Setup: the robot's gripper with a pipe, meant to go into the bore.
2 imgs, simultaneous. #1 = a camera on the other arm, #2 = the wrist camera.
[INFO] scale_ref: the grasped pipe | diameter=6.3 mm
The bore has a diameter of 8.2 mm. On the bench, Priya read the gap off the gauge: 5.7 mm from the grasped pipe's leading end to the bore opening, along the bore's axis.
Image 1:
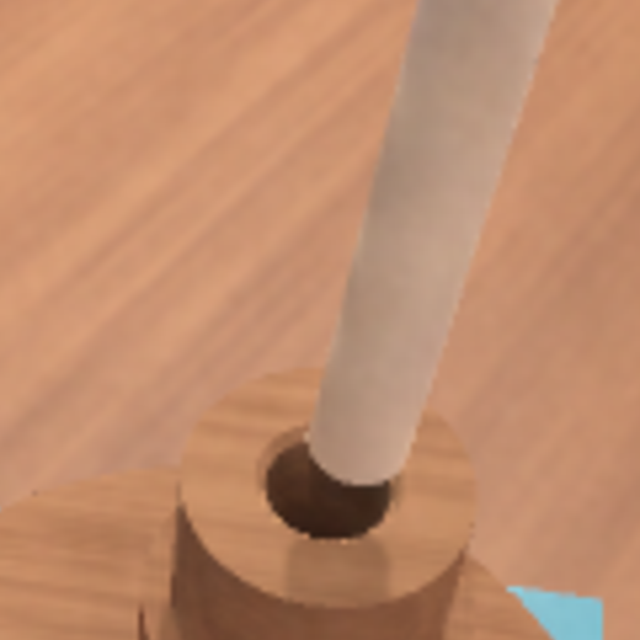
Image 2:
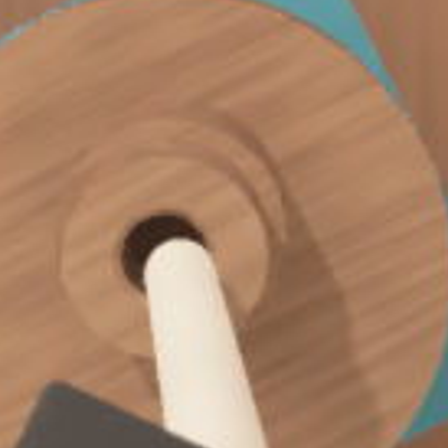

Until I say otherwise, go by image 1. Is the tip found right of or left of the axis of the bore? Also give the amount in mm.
Right, 1 mm
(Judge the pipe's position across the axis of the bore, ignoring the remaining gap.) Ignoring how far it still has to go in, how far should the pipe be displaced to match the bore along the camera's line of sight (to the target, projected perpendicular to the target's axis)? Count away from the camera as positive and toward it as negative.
+1 mm
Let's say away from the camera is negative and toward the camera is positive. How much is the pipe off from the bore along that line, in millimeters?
+1 mm
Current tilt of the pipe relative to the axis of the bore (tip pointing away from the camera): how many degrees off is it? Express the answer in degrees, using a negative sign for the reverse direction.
4
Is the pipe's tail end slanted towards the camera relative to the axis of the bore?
Yes
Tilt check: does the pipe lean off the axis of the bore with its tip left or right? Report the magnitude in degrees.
Left, 3°
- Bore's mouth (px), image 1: (329, 481)
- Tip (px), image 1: (358, 442)
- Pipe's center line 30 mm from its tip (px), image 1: (457, 99)
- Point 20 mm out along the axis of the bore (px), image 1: (367, 265)
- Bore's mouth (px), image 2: (164, 258)
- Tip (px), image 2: (180, 273)
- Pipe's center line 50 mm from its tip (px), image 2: (214, 437)
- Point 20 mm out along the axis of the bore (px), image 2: (155, 301)
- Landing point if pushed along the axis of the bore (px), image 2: (182, 262)
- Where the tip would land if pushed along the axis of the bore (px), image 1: (347, 497)
